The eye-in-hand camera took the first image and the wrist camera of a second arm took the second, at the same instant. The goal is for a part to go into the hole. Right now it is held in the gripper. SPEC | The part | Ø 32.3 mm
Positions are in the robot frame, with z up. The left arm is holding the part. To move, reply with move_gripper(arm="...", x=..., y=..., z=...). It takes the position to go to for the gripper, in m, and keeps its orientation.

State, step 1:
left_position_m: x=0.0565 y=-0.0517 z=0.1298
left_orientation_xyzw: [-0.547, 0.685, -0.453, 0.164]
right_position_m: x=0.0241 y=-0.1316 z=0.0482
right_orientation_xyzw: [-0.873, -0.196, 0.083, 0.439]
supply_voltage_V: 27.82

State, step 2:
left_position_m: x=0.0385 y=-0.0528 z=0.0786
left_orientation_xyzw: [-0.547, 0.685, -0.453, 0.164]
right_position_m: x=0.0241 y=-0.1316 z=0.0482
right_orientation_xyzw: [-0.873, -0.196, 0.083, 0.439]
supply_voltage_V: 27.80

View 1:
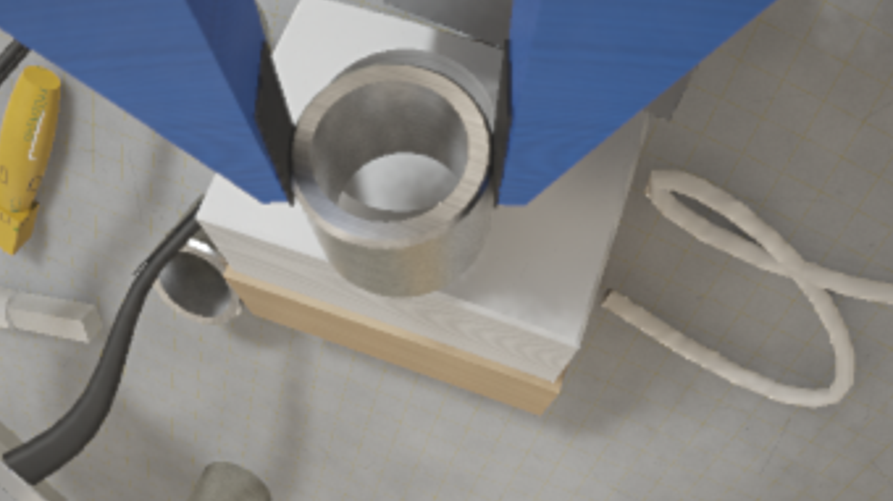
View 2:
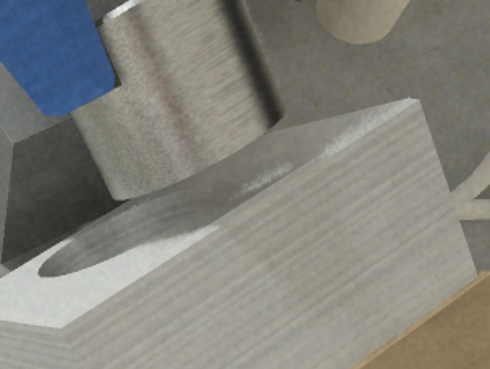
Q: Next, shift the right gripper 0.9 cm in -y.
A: move_gripper(arm="right", x=0.0241, y=-0.1406, z=0.0482)
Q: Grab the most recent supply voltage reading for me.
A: 27.80 V
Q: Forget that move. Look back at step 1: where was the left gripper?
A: x=0.0565 y=-0.0517 z=0.1298
